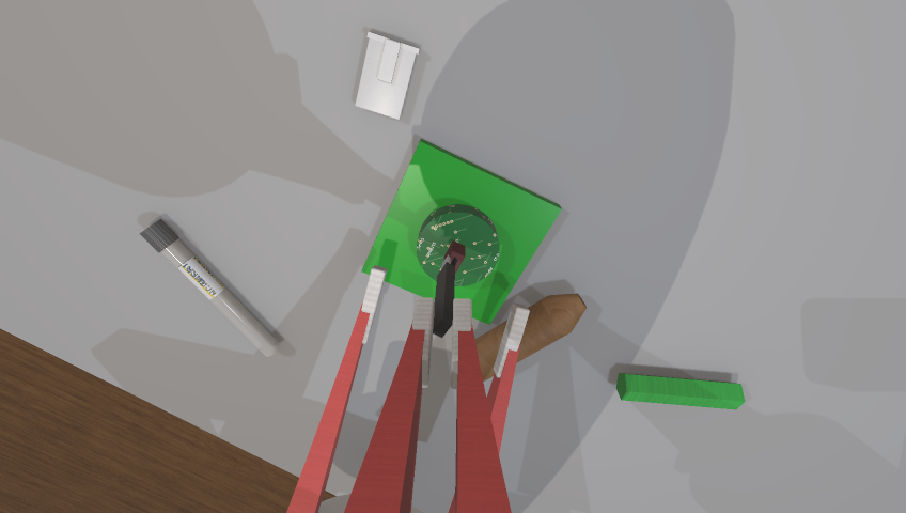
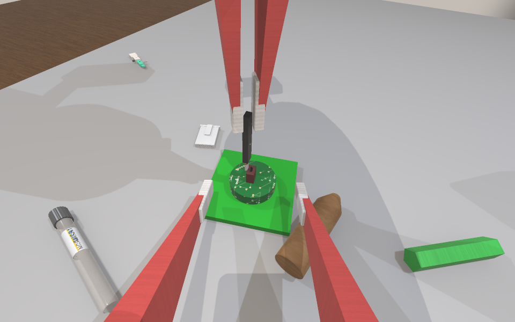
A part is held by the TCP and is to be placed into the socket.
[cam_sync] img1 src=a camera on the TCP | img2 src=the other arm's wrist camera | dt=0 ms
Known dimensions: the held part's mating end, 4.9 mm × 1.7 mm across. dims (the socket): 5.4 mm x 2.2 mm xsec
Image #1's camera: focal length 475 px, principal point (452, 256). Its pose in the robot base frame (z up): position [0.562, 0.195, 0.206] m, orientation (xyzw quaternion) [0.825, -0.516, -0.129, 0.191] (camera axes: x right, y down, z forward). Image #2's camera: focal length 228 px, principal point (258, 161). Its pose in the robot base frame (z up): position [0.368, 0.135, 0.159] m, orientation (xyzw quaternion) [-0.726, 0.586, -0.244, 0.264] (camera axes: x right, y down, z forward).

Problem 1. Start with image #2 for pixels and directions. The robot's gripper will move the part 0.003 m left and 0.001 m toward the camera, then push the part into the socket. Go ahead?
Not yet. That move goes the wrong way. Roll the part 6.6 deg counterclockwise, as seen from its back end. Move the part 0.003 m right and 0.001 m toward the camera. Then push it straight in.
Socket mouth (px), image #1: (454, 262)
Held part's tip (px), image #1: (446, 259)
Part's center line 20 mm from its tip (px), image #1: (445, 283)
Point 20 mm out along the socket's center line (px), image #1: (453, 286)
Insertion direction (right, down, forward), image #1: [0.02, -0.45, 0.89]
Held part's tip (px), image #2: (246, 168)
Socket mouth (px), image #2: (251, 169)
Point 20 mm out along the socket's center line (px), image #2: (251, 150)
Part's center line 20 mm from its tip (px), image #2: (247, 149)
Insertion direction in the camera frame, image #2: [-0.04, 0.67, 0.74]
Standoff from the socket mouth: 0.000 m
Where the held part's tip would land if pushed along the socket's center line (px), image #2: (246, 168)
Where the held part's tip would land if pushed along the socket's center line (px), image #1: (446, 259)
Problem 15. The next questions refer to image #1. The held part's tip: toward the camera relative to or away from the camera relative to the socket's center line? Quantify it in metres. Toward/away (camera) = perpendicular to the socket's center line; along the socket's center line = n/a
0.001 m toward
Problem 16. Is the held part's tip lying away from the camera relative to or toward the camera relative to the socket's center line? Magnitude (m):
0.001 m toward
